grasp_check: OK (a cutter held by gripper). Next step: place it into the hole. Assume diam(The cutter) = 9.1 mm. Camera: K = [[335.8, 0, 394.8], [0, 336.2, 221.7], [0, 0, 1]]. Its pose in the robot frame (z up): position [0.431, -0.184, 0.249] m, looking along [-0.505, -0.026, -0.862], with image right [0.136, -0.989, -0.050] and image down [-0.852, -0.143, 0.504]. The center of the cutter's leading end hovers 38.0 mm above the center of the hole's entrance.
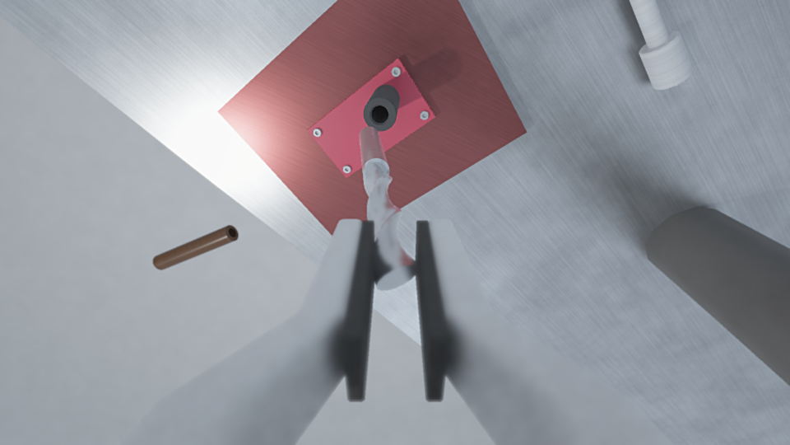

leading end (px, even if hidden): (369, 136)
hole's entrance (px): (379, 114)
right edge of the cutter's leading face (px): (377, 135)
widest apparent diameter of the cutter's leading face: 16 px
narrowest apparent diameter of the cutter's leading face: 16 px
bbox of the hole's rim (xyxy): [371, 105, 388, 123]
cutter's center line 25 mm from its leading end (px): (372, 153)
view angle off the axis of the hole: 14 degrees
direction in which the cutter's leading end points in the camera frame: [-0.12, -0.48, 0.87]
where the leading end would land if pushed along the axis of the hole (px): (377, 116)
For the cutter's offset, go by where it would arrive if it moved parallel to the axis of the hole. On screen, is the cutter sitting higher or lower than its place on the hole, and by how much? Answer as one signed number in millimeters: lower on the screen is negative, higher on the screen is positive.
-0.9 mm
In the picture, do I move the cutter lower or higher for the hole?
Move it higher in the picture.
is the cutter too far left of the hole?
yes
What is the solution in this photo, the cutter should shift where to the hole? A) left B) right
B
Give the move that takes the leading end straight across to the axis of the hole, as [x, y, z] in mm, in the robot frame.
[1.1, -1.4, 0.0]
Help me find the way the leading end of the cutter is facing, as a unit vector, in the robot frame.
[-0.04, 0.17, -0.99]
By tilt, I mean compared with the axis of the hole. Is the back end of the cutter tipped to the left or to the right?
right
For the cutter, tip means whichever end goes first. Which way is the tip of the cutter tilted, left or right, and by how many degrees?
Left, 10 degrees
